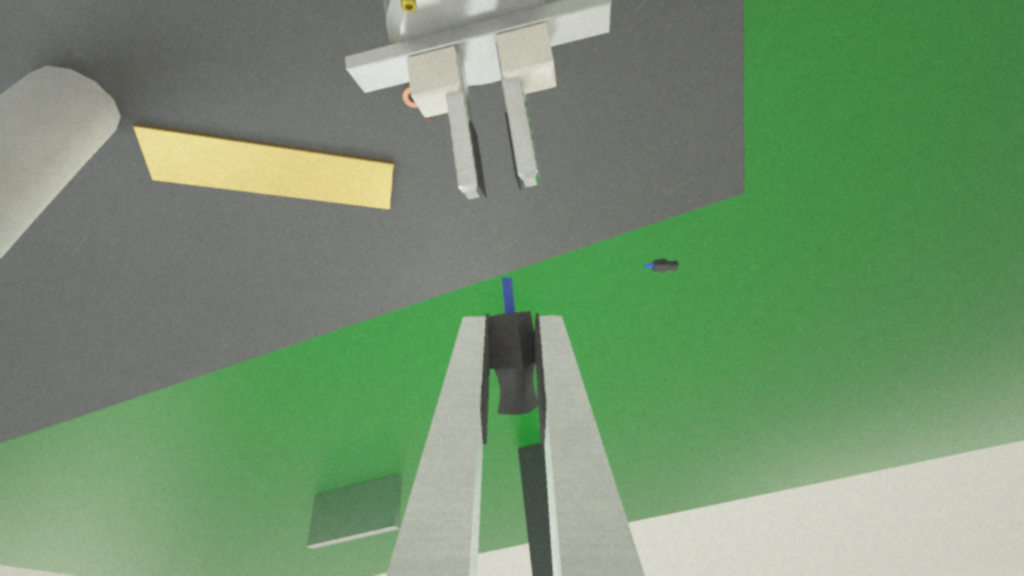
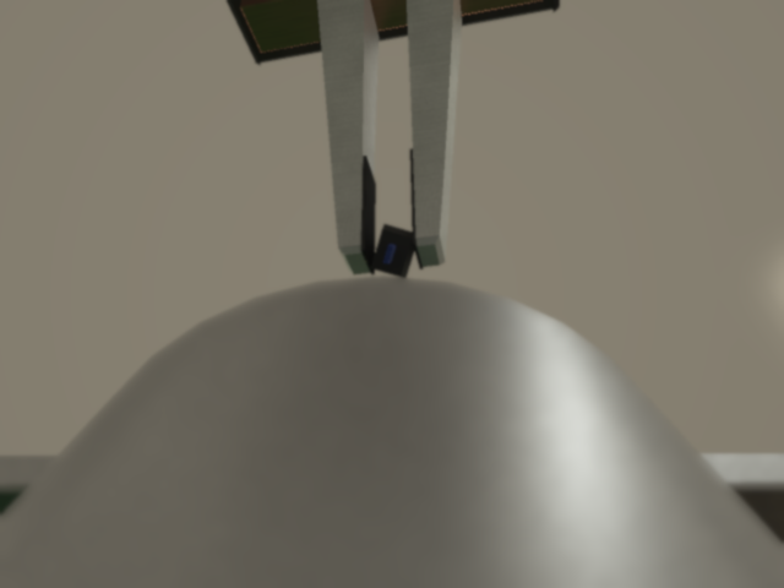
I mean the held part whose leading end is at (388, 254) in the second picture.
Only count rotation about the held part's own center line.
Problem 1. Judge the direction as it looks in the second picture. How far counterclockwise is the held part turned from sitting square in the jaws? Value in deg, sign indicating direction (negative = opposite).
-23.1
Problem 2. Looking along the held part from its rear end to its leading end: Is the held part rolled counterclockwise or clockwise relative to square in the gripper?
counterclockwise
